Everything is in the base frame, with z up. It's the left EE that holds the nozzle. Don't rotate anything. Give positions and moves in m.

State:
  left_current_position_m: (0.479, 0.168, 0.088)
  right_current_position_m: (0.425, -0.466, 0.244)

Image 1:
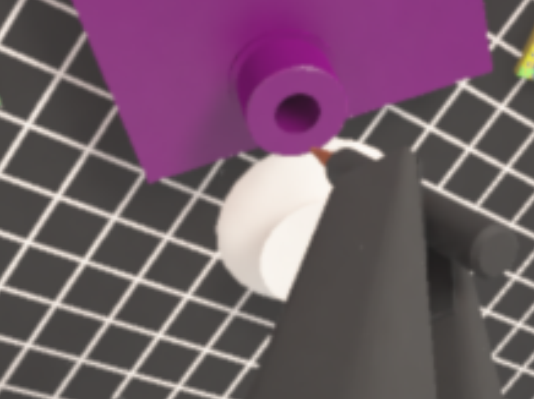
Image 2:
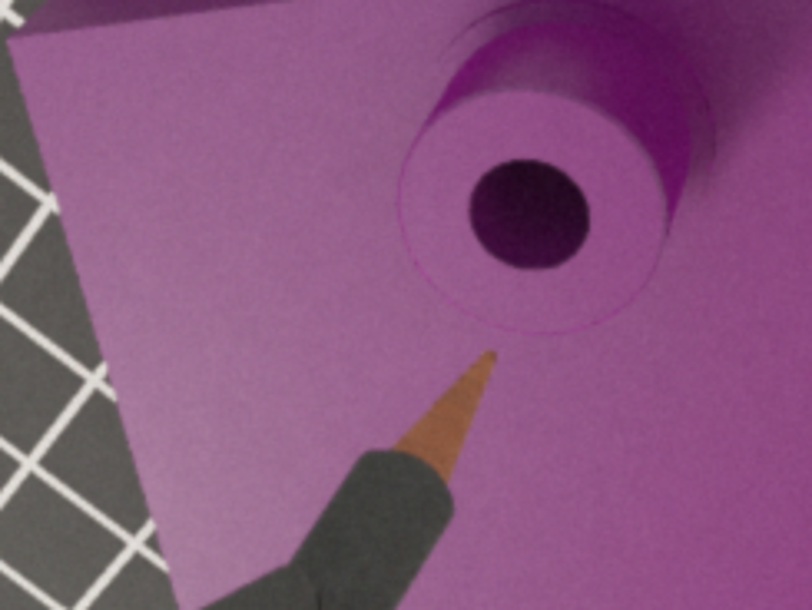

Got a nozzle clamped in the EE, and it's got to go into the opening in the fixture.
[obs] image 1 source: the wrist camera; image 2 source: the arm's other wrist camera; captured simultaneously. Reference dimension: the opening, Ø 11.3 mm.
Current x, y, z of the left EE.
(0.479, 0.168, 0.088)
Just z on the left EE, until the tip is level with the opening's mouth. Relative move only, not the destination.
(0.000, 0.000, -0.021)
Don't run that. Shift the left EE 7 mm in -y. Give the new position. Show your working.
Now at (0.479, 0.168, 0.088)
Move by (0.000, -0.007, 0.000)
x: 0.479 + 0.000 = 0.479
y: 0.168 - 0.007 = 0.161
z: 0.088 + 0.000 = 0.088
Answer: (0.479, 0.161, 0.088)
